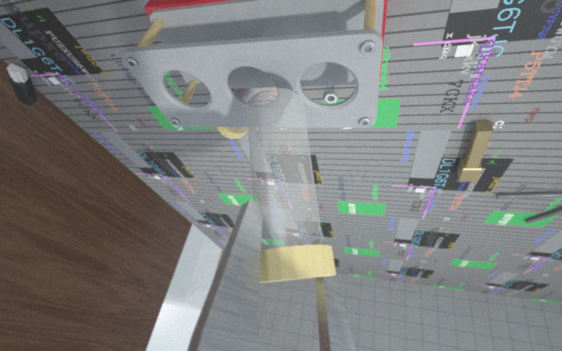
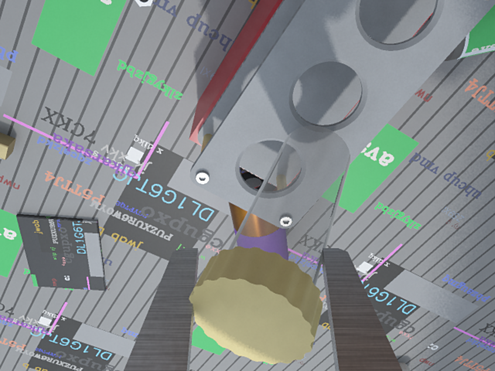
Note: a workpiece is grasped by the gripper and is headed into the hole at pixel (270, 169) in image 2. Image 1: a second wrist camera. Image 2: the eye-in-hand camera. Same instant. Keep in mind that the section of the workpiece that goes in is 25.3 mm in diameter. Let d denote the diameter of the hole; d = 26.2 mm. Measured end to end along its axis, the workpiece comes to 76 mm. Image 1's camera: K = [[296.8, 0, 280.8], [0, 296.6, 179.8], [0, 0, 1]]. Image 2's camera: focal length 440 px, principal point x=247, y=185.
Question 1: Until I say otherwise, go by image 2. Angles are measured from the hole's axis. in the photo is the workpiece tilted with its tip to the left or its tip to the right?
right

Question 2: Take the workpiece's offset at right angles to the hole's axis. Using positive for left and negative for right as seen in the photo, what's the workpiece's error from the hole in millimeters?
-18.3 mm

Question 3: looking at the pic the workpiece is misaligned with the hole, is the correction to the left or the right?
to the left

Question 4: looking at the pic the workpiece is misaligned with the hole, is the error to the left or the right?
to the right

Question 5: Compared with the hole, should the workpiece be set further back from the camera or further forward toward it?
Further back

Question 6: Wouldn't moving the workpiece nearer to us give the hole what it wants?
No

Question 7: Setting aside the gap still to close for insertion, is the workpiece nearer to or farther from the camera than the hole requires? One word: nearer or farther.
nearer
